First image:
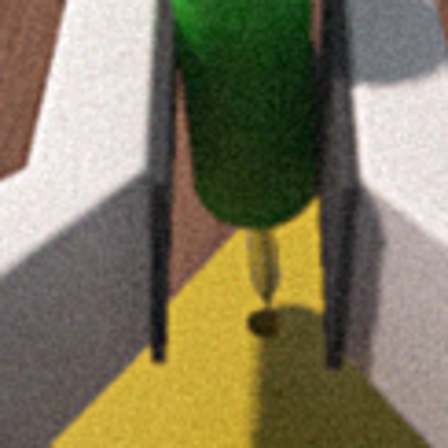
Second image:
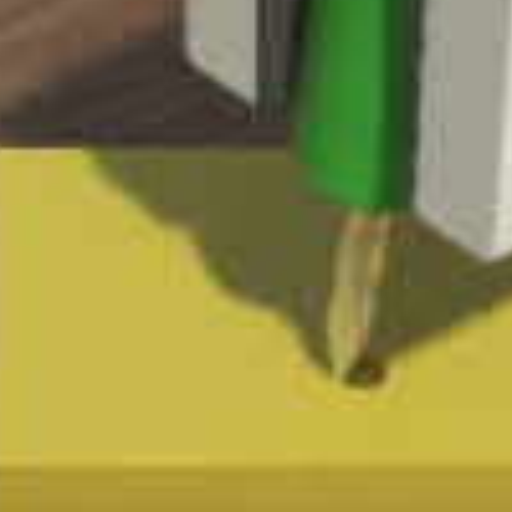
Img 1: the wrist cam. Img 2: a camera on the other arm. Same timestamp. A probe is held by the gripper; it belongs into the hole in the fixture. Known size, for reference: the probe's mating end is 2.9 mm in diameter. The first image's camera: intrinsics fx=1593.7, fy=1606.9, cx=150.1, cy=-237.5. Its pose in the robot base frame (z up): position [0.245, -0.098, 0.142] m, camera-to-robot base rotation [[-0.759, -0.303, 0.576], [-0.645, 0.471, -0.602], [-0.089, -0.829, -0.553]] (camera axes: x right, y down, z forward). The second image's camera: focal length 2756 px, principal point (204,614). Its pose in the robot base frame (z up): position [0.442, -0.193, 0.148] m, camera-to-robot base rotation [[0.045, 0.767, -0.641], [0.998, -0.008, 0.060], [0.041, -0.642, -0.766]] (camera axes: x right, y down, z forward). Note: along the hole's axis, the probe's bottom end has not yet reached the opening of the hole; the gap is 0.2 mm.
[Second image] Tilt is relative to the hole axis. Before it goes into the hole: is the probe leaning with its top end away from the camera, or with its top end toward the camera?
away

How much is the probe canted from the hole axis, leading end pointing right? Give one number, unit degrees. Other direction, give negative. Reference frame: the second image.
-3

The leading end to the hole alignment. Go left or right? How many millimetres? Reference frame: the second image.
Right, 1.5 mm

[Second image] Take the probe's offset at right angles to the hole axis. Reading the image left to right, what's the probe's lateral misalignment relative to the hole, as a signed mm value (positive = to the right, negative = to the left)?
-1.5 mm

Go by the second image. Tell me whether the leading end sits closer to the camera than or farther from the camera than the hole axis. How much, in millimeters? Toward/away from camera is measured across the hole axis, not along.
Closer, 1.1 mm

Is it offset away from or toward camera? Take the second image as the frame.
Toward
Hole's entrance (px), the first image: (263,323)
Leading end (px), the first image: (267,305)
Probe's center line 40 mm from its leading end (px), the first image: (242,14)
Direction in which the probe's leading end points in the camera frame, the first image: [0.09, 0.79, 0.61]
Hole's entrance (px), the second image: (362,372)
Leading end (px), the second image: (338,379)
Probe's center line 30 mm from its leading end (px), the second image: (403,16)
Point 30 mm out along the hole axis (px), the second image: (403,21)
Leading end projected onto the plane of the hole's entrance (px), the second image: (338,381)
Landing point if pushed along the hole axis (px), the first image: (267,306)

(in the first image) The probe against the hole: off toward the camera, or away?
away

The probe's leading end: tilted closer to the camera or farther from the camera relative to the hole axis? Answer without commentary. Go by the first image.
Farther

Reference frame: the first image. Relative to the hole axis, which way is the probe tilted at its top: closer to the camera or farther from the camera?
Closer
